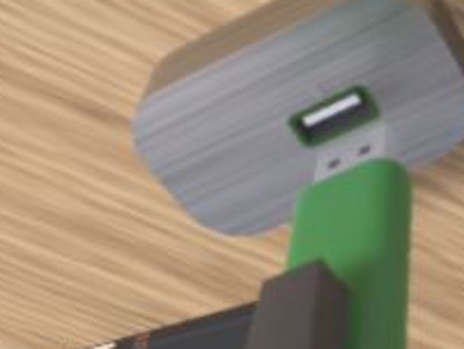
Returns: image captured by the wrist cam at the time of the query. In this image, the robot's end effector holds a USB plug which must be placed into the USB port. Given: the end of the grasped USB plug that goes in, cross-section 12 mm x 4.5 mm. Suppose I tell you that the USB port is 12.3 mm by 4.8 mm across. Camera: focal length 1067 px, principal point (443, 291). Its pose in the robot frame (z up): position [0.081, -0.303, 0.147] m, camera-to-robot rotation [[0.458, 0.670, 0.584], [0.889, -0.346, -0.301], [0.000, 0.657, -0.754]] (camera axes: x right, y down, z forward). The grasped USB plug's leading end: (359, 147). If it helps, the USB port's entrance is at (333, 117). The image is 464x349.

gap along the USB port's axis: 8 mm
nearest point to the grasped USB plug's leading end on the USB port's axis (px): (329, 144)
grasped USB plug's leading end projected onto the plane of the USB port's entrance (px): (362, 120)

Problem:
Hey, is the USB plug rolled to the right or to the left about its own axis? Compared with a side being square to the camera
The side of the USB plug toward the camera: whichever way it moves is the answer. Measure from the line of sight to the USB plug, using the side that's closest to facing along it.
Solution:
left

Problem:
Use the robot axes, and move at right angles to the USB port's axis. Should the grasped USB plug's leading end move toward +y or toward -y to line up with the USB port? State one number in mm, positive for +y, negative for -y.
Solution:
-4

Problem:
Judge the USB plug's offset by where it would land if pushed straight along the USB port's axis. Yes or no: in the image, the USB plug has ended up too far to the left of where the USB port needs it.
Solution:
No

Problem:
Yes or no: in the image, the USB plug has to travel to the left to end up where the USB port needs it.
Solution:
Yes

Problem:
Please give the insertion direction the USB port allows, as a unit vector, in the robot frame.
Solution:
[0.00, 0.00, -1.00]

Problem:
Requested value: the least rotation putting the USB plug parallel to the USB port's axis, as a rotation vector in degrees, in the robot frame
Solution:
[0, 0, 0]

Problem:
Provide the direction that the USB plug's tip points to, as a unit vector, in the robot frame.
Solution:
[0.00, 0.00, -1.00]
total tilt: 0 degrees
